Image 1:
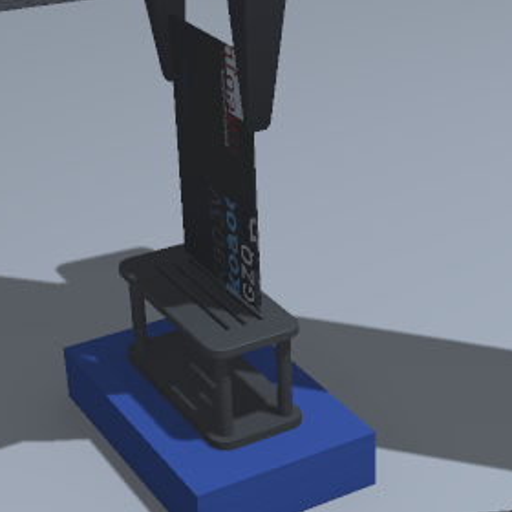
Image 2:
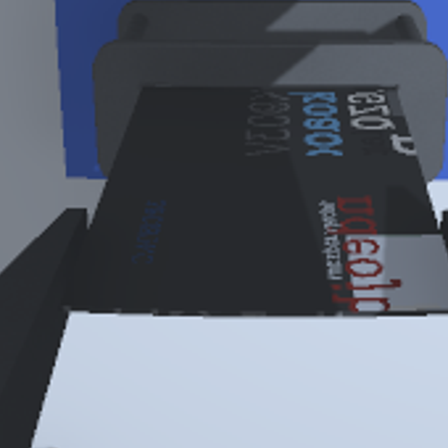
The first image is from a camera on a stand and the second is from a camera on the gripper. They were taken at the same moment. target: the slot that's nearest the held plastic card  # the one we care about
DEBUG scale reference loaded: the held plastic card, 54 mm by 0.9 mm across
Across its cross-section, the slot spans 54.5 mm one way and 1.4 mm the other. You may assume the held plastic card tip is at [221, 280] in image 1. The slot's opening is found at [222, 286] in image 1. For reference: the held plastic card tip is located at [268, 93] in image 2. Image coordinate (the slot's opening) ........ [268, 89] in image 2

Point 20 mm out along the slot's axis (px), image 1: [219, 232]
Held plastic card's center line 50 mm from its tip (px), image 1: [213, 142]
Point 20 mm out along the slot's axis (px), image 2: [267, 124]
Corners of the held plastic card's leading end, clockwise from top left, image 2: [147, 90], [390, 90], [390, 94], [147, 94]
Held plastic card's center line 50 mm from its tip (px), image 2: [265, 197]
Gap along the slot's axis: 2.2 mm
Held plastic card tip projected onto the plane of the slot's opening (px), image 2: [268, 89]
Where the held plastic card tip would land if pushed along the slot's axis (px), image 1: [222, 286]
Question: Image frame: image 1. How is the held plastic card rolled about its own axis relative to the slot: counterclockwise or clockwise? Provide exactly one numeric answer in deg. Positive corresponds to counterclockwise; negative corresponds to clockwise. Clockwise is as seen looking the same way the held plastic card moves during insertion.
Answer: 0
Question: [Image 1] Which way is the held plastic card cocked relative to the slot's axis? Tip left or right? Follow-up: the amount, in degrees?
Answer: 0°
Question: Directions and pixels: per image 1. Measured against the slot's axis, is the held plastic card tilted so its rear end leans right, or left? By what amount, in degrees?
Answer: 0°
